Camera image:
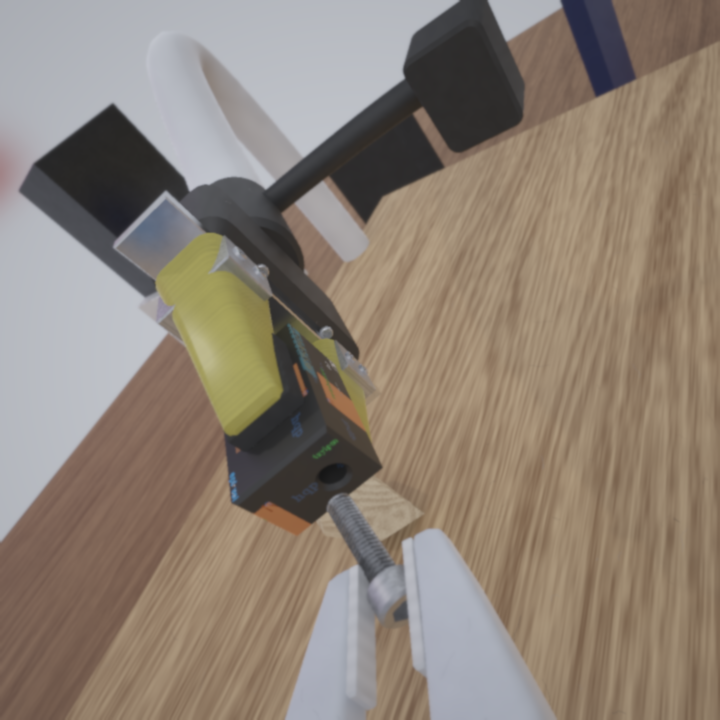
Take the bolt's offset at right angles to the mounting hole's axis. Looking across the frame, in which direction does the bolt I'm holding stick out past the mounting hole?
To the left.
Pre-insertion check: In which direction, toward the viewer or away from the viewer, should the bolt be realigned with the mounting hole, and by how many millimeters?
Away from the viewer, 1.1 mm
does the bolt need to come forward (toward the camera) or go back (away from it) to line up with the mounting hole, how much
back, 1.1 mm
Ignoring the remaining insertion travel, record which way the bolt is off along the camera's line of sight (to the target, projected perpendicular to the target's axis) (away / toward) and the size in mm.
Toward, 1.1 mm
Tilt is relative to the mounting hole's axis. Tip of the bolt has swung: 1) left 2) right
1
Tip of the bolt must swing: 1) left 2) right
2
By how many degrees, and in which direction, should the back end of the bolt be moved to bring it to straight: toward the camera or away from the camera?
5°, away from the camera
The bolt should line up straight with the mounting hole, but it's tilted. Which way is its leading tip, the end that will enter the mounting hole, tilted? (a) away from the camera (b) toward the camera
a
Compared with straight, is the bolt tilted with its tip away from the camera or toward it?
It's tilted with its tip away from the camera.
